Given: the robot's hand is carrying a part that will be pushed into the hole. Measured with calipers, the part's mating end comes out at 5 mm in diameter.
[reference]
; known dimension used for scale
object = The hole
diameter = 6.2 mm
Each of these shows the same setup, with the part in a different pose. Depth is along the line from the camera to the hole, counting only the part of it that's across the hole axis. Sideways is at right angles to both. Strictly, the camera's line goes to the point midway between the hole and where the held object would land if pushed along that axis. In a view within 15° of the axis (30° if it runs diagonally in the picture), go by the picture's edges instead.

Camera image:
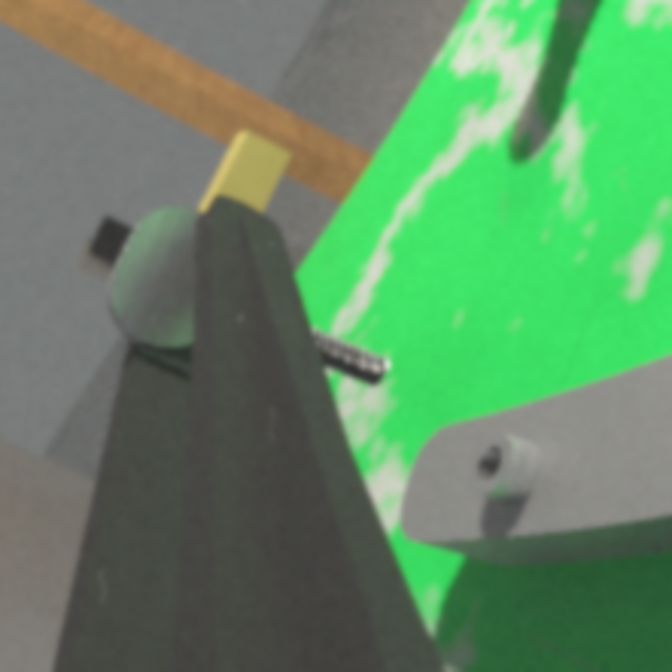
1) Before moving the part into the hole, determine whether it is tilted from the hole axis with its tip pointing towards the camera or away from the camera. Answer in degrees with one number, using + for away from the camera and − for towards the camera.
0.5
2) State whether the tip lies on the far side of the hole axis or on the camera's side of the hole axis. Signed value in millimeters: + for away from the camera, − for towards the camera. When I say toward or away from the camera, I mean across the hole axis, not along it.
0
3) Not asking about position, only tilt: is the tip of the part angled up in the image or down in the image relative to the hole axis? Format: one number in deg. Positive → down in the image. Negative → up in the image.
0.0
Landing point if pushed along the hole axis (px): [506, 421]

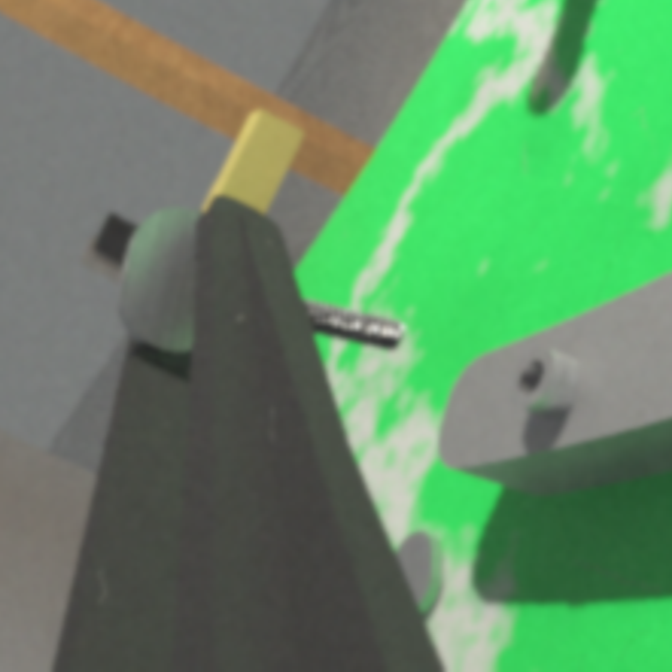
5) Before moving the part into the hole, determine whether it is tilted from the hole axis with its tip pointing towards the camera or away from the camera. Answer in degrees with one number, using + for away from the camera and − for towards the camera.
3.9
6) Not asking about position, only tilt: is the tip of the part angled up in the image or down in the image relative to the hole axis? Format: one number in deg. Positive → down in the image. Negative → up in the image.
-9.7
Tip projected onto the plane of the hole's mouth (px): [524, 387]

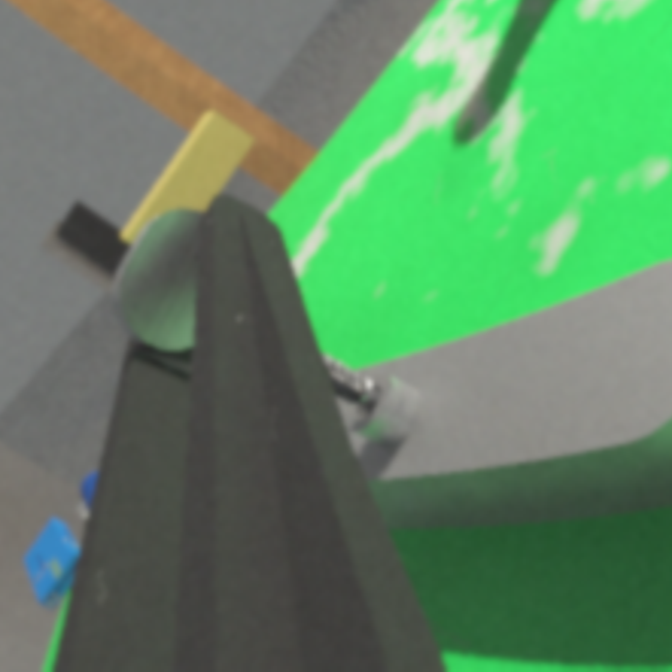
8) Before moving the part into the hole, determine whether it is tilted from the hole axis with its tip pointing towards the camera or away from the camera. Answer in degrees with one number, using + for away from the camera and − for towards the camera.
5.7
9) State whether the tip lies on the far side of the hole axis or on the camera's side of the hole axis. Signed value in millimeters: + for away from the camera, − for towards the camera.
-2
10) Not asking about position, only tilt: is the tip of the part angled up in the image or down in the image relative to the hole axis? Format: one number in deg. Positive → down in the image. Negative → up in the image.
0.0
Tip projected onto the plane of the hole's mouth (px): [374, 400]

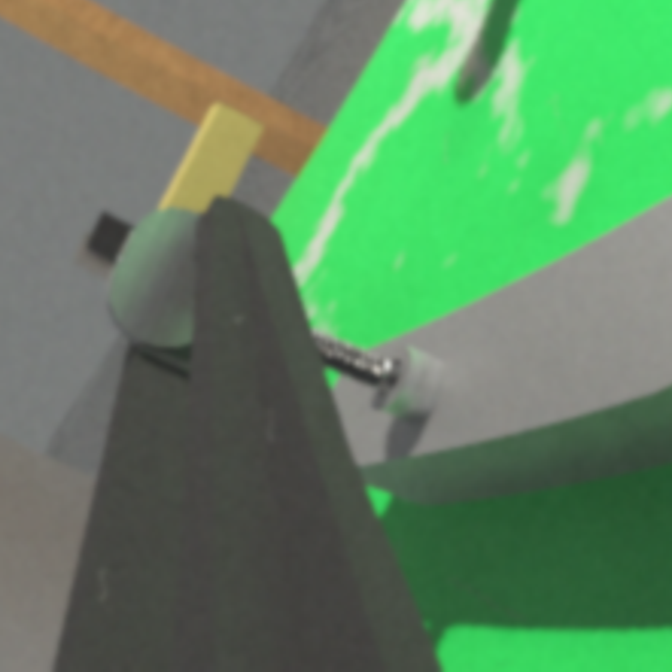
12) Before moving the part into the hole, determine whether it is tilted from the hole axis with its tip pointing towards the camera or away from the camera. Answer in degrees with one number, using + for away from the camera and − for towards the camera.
0.0
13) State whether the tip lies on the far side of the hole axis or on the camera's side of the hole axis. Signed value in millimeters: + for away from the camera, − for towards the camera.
0
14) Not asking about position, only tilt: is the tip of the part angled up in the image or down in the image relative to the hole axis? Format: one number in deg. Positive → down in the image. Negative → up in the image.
0.0
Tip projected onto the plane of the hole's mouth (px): [389, 377]

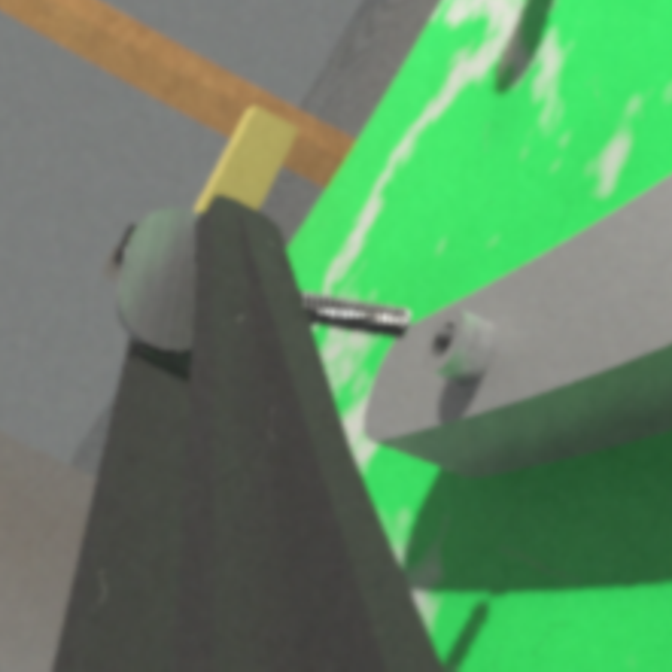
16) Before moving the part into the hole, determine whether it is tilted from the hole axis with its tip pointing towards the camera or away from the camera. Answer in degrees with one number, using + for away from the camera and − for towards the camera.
3.0
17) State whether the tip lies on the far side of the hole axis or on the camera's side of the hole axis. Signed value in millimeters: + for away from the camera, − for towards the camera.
0
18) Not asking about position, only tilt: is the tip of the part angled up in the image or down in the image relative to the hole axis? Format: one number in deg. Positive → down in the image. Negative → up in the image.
-14.2
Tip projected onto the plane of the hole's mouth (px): [442, 340]

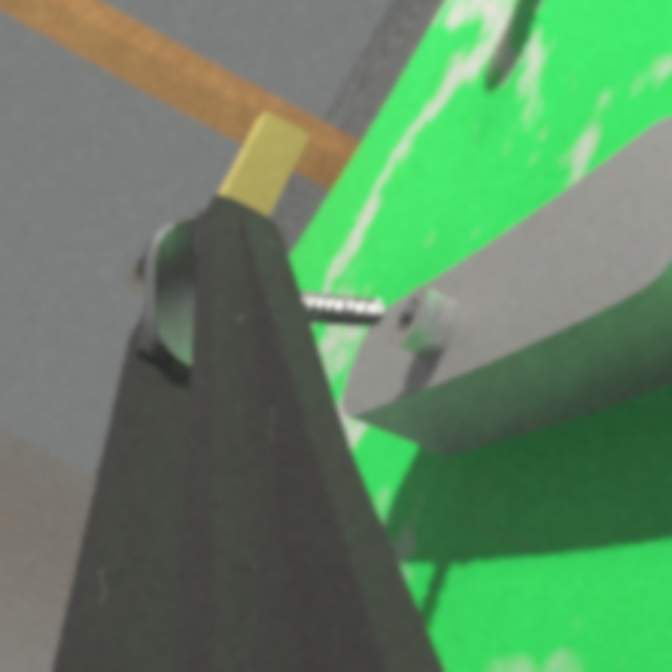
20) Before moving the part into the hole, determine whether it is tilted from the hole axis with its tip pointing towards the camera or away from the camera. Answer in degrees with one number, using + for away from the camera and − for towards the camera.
29.2
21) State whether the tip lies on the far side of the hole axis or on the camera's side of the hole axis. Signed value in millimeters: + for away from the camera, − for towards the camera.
4
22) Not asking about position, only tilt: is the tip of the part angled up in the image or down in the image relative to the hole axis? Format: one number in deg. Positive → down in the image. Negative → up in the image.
-14.1
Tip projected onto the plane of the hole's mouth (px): [395, 323]

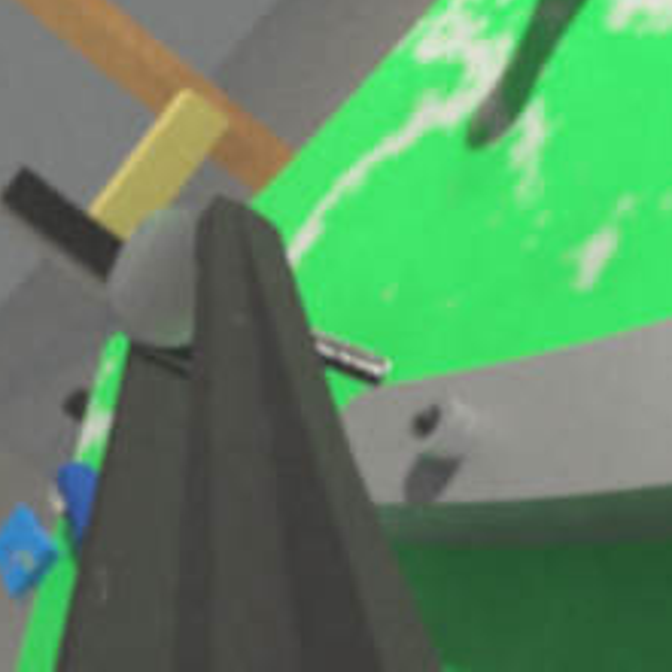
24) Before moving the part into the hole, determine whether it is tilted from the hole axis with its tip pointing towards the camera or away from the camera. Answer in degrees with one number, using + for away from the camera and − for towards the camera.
-6.4
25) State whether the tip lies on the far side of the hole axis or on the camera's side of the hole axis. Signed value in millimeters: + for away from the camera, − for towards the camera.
3
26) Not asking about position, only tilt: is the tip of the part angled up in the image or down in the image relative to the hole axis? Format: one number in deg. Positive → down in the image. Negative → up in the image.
-9.6
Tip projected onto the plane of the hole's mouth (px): [426, 403]

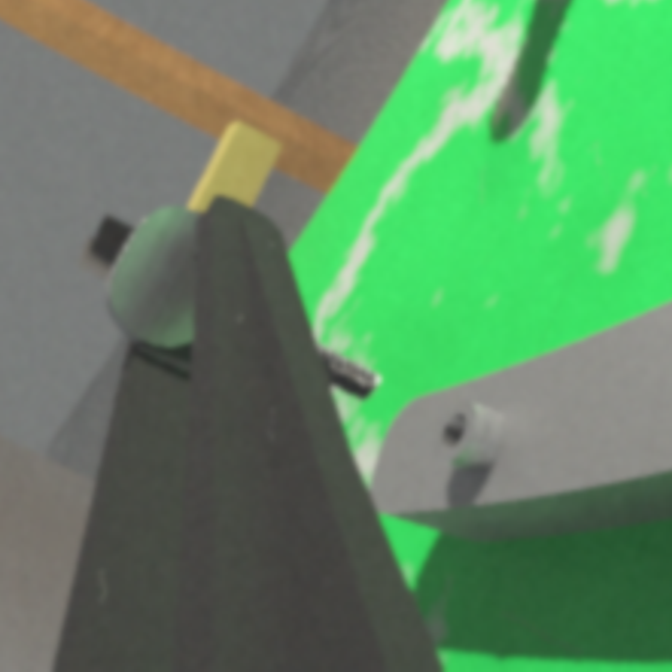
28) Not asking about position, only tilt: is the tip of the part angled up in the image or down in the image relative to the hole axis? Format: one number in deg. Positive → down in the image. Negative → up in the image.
4.4
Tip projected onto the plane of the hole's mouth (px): [460, 422]
